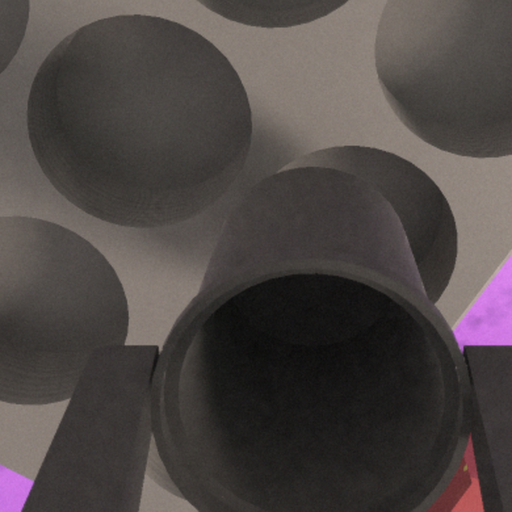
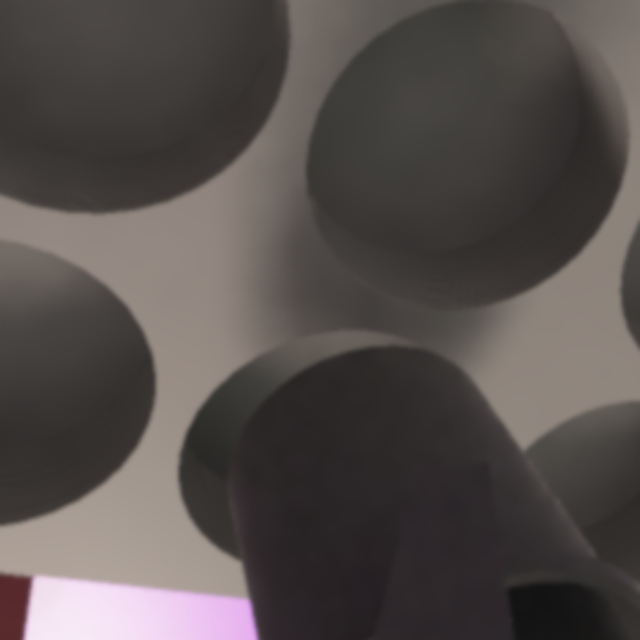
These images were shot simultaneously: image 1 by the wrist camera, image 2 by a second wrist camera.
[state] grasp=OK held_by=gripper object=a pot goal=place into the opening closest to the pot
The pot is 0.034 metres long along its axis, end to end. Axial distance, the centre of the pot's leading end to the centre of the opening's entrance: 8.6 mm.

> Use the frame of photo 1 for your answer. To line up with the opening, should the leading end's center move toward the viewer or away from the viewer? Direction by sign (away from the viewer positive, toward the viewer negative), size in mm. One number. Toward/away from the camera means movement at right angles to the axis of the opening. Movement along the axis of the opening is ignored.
3.2

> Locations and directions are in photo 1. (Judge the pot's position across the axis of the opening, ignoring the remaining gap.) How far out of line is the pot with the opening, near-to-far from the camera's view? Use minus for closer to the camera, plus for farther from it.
-3.2 mm

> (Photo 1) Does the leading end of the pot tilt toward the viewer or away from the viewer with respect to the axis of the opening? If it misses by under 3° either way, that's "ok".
Away

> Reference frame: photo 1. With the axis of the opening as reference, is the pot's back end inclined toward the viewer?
Yes

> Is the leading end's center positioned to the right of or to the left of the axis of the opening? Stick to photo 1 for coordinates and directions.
Left

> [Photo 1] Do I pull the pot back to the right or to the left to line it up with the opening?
right
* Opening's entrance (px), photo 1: (349, 247)
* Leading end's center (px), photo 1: (312, 259)
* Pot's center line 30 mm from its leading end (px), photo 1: (311, 384)
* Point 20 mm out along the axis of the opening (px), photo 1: (357, 323)
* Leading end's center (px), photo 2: (365, 462)
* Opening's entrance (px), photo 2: (335, 459)
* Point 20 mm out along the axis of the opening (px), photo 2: (369, 591)
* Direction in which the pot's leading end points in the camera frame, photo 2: [-0.36, -0.42, 0.83]
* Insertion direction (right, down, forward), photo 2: [-0.29, -0.45, 0.85]
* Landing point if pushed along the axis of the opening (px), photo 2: (350, 412)
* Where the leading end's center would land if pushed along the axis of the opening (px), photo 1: (312, 230)

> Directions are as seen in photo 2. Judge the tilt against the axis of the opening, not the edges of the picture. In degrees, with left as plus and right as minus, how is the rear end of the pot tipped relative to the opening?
-4.4°

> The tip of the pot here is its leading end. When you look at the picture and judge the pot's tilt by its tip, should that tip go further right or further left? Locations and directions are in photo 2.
The tip should go further right.
